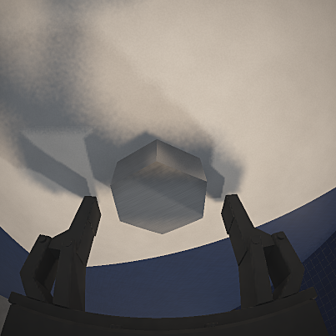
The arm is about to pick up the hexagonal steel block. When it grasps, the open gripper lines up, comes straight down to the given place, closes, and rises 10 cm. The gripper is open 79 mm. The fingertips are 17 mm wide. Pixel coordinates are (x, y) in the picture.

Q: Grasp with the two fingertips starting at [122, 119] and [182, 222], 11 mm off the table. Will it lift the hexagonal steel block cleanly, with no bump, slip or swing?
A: Yes.
